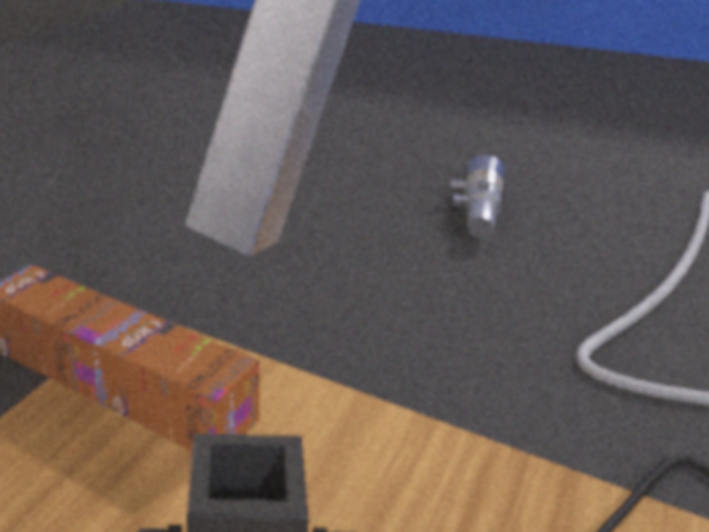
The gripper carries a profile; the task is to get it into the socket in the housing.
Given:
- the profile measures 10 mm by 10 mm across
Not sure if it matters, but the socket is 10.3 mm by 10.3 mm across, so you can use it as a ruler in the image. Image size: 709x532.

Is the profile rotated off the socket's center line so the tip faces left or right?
Left
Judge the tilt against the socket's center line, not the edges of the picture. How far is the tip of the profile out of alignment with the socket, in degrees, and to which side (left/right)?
17.2 degrees, left
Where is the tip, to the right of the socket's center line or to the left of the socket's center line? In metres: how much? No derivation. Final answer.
Left, 0.002 m
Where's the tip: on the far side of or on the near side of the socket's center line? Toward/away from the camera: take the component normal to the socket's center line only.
Far side
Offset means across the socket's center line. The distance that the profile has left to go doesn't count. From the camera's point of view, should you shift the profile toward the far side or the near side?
The near side
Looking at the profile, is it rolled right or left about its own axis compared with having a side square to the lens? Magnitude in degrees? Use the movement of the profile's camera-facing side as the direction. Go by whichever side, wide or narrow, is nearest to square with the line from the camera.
Left, 19.9°
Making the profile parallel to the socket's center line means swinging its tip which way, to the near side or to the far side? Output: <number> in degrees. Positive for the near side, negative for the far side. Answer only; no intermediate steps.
-5.9
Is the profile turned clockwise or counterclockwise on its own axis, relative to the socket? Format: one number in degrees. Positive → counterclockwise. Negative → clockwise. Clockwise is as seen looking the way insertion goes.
-25.6
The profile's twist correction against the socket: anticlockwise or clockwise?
The twist correction is anticlockwise.
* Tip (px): (232, 232)
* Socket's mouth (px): (247, 471)
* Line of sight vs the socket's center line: 49.0°
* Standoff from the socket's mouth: 0.031 m
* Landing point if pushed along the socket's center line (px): (232, 427)
